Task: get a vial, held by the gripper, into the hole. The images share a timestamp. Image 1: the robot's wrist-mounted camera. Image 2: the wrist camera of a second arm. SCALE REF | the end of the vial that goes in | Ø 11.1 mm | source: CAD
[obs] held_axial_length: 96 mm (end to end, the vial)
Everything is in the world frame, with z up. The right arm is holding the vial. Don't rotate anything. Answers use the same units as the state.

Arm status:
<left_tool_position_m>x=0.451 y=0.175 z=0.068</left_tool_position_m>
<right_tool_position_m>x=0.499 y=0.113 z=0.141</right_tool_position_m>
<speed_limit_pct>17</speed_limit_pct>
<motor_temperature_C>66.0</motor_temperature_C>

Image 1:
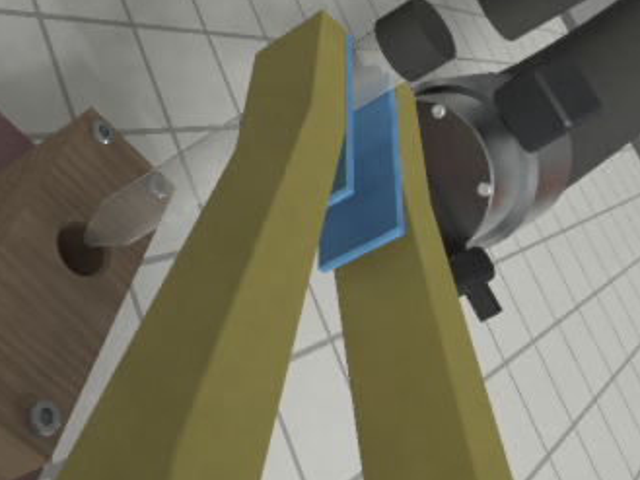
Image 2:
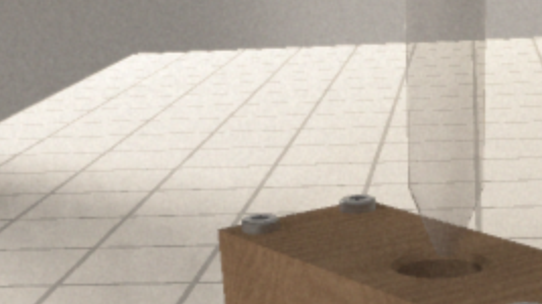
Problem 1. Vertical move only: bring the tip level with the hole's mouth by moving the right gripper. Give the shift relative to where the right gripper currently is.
x=0.000 y=0.000 z=-0.002
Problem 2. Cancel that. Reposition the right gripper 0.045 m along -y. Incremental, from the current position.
x=0.000 y=-0.045 z=0.000
